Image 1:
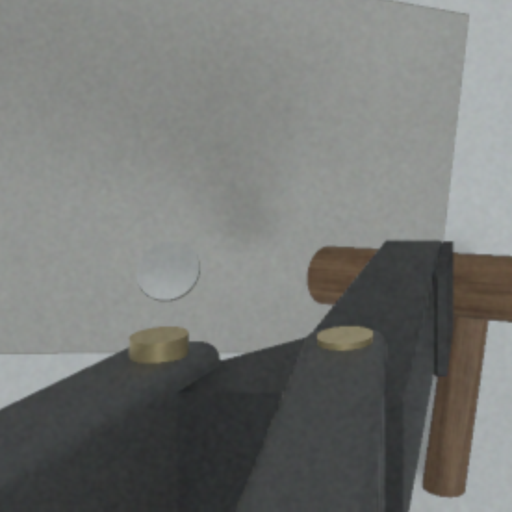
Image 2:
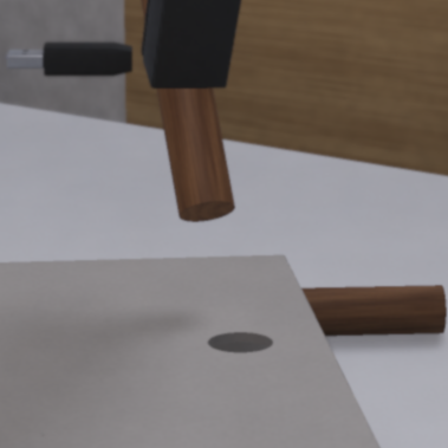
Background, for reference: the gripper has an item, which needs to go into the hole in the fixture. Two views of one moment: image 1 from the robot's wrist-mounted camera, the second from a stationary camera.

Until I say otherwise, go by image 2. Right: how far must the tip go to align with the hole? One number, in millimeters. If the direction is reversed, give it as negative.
5.3
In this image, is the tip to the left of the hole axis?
Yes
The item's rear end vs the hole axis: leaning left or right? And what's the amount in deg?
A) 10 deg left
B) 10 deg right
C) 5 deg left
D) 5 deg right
A
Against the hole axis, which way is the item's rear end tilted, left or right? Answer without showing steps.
Left
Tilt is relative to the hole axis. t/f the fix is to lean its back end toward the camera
true
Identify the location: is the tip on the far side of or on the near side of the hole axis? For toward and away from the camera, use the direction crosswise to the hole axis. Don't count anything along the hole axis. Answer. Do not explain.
Far side
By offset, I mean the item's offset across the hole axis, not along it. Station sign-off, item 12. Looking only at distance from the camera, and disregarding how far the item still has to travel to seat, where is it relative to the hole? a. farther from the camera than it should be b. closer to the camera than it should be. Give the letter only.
a
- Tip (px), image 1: (326, 274)
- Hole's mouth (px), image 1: (169, 271)
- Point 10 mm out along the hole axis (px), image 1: (174, 283)
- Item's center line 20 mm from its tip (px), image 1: (427, 282)
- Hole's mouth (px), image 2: (240, 342)
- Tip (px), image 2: (207, 211)
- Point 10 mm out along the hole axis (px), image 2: (240, 280)
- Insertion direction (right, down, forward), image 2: [-0.02, 0.96, 0.27]
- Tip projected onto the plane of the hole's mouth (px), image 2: (207, 300)
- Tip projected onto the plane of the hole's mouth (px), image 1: (304, 259)
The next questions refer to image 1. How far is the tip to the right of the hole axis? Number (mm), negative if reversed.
22.9
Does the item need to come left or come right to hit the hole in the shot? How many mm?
Left, 22.9 mm
